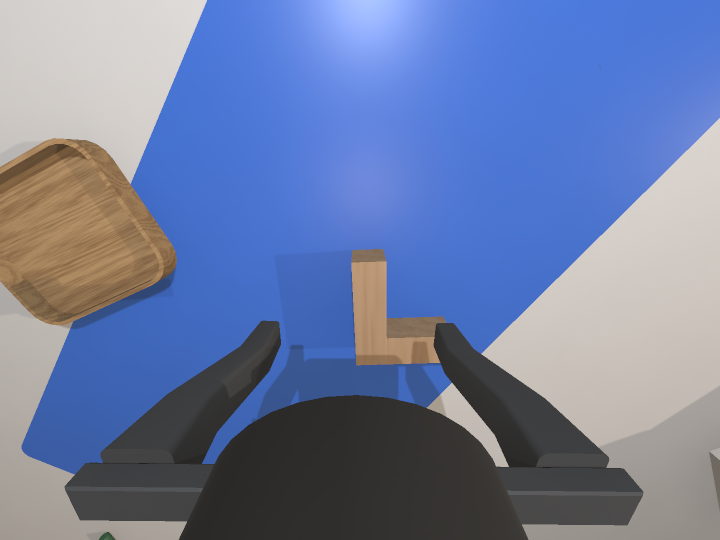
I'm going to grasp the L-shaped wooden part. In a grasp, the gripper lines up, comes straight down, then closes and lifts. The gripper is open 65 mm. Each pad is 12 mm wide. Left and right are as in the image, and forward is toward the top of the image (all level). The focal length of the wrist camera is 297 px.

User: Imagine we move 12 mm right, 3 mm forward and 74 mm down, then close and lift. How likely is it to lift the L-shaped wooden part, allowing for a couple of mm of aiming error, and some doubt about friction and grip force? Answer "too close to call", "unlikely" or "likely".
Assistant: likely
